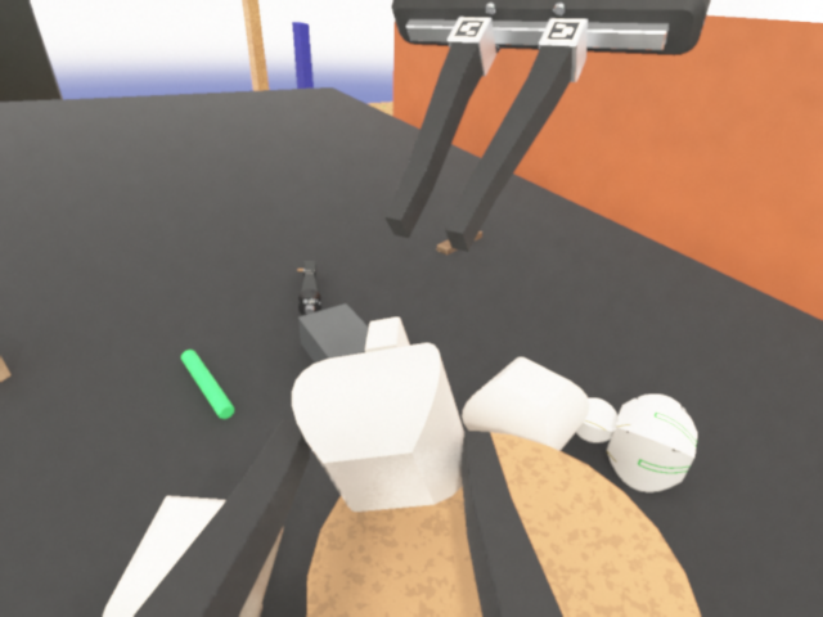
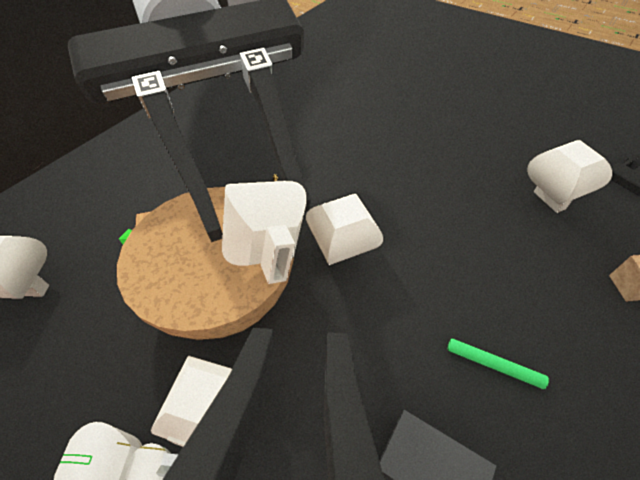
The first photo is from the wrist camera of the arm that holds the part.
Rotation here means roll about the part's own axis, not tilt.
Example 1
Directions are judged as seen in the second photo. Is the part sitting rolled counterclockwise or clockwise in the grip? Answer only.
Clockwise
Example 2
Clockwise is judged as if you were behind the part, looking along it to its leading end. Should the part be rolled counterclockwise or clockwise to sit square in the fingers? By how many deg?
Clockwise, 17°
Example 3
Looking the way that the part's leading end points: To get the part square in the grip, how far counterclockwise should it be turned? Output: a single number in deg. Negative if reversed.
-17
